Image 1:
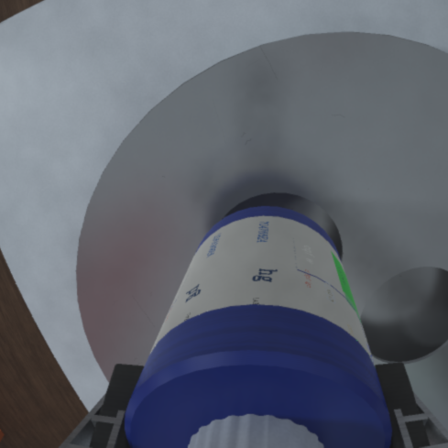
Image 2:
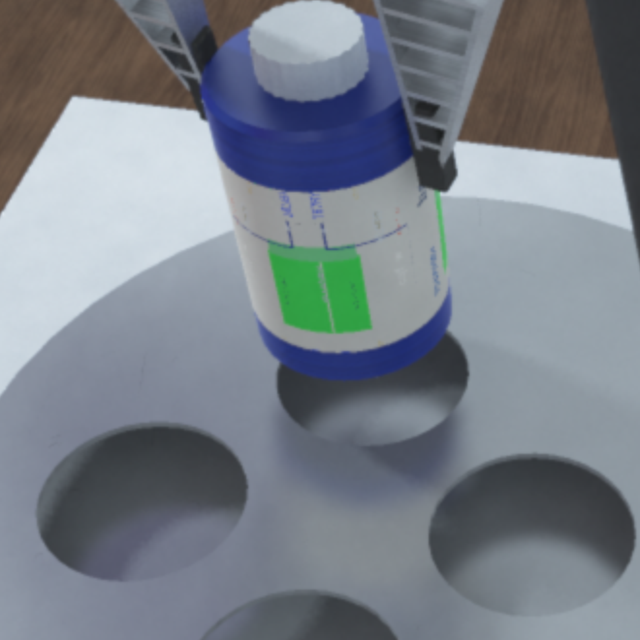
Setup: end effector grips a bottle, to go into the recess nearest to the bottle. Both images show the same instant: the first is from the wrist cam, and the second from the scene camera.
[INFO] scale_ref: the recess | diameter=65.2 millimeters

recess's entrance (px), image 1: (276, 257)
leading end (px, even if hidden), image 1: (267, 275)
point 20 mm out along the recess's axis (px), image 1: (278, 276)
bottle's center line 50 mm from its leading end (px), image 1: (263, 345)
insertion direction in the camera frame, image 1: [0.00, -0.29, 0.96]
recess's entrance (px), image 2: (373, 373)
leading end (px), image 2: (356, 316)
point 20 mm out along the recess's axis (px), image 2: (367, 331)
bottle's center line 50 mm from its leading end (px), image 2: (335, 196)
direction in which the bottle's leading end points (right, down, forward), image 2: [0.00, 0.66, 0.76]
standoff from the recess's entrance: 23 mm
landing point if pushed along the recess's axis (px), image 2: (363, 365)
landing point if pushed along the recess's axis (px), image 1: (266, 253)
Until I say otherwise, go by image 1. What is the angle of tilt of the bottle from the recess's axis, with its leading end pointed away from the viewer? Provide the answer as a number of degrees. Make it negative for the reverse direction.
0
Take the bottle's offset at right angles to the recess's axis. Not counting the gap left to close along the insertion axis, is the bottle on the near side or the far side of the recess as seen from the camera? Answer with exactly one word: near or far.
near
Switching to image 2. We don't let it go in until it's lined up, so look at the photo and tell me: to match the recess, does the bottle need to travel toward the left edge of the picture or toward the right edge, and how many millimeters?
Toward the right edge, 3 mm
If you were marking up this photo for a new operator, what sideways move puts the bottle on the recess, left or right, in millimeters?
Right, 3 mm
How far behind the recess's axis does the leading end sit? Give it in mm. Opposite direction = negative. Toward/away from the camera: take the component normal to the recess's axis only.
5
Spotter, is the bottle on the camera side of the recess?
No
